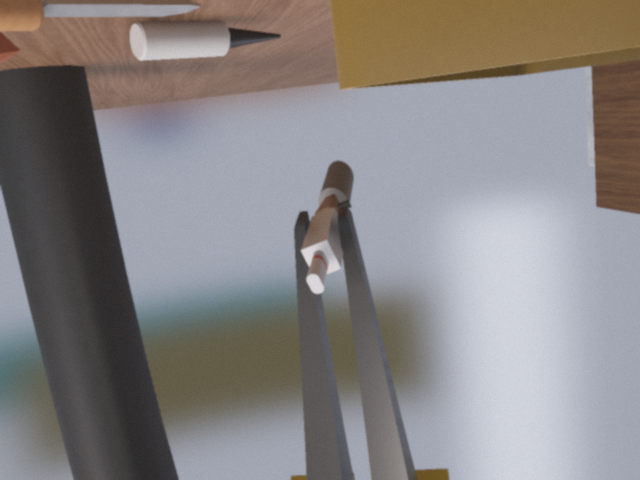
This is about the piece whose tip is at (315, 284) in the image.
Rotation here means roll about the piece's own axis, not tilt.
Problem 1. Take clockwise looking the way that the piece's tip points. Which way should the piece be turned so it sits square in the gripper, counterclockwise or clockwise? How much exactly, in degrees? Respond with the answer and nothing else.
counterclockwise, 17.3°
